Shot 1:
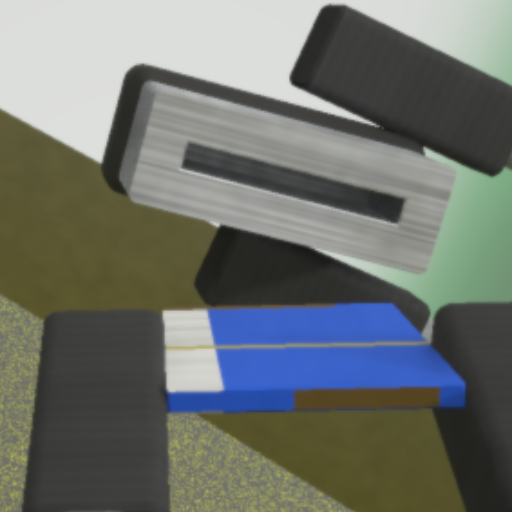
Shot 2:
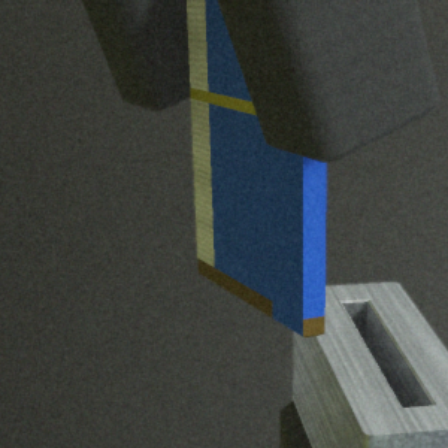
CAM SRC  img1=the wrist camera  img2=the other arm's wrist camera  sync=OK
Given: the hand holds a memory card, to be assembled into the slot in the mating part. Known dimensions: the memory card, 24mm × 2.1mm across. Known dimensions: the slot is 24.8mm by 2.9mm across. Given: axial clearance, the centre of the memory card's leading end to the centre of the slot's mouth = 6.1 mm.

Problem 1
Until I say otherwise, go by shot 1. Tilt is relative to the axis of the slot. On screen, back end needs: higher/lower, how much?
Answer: Lower, 2°

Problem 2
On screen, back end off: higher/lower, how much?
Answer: Higher, 2°

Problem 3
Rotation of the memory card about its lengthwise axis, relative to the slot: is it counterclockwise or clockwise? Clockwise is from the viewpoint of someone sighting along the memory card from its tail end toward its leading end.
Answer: counterclockwise

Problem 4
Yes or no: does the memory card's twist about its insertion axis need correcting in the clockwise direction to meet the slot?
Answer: Yes

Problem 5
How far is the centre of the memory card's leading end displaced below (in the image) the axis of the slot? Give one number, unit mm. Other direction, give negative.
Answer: 12.8

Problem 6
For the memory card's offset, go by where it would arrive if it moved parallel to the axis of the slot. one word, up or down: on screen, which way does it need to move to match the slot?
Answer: up

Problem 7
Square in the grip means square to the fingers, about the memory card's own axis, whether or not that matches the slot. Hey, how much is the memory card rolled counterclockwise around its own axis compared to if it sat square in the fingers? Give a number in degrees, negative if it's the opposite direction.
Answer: 0
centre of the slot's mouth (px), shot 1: (294, 184)
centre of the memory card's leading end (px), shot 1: (277, 314)
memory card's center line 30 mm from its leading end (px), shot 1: (313, 392)
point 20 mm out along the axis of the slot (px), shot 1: (341, 215)
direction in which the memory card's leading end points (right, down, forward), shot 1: [0.00, -0.17, 0.99]
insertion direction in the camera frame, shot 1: [-0.11, -0.20, 0.97]
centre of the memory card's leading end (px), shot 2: (255, 302)
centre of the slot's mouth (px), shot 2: (383, 347)
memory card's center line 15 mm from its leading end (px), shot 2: (252, 140)
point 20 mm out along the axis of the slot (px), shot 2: (395, 149)
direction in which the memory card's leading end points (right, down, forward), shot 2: [0.01, 0.91, 0.41]
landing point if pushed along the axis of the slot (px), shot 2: (256, 359)
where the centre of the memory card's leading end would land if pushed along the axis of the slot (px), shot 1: (265, 301)
